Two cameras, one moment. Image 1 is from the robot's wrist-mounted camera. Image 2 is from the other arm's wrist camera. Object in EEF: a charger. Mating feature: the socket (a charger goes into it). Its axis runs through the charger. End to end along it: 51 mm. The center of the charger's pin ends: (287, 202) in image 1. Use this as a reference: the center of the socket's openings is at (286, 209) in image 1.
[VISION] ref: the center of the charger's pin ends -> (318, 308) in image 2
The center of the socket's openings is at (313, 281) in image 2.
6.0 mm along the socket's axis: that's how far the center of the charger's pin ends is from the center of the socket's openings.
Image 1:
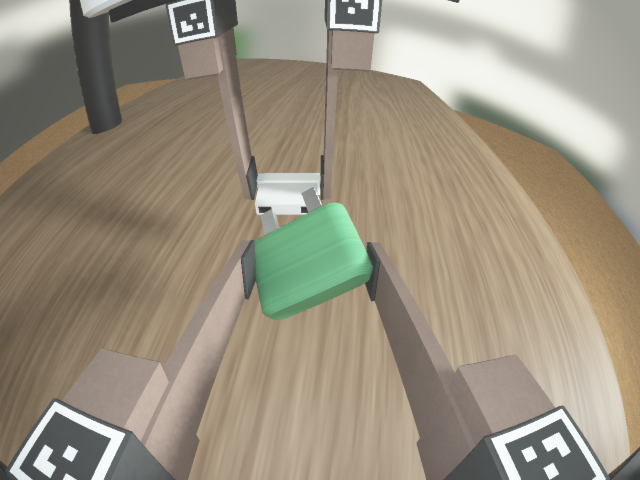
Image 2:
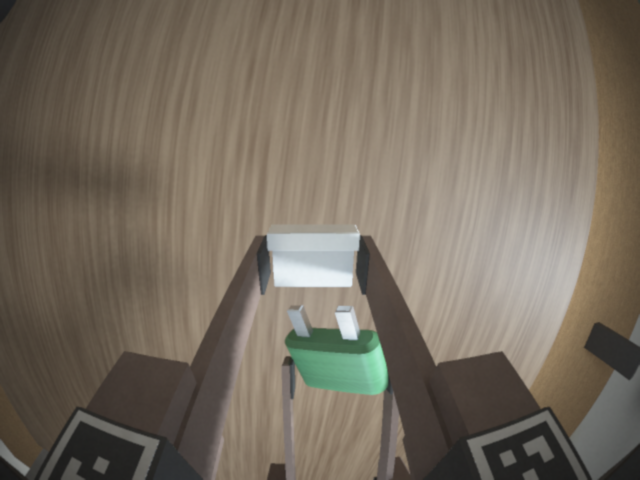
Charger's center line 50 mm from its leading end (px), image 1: (318, 297)
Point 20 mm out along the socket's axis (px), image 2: (313, 319)
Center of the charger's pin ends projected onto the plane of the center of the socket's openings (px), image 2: (318, 295)
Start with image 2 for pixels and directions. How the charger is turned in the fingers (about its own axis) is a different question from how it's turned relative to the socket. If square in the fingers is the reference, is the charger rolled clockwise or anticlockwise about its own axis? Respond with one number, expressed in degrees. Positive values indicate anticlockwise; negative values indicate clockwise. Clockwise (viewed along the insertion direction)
24
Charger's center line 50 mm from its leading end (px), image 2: (345, 382)
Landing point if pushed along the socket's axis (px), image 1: (288, 194)
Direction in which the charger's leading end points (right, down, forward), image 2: [-0.28, -0.89, -0.35]
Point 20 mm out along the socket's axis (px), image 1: (283, 240)
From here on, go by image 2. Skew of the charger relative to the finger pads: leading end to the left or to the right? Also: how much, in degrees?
Left, 16°
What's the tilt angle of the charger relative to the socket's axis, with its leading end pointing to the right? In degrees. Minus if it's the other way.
-16
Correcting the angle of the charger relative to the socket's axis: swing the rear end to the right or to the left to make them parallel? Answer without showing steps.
Left
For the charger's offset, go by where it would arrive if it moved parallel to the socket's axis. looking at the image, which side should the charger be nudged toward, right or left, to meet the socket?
left
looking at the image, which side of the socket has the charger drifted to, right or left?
right
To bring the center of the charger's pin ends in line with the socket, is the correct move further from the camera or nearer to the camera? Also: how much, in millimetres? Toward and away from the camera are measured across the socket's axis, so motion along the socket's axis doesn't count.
Further, 11 mm
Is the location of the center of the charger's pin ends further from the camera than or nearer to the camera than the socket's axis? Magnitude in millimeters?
Nearer, 11 mm
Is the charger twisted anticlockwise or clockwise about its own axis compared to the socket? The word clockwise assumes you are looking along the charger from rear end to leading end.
Anticlockwise
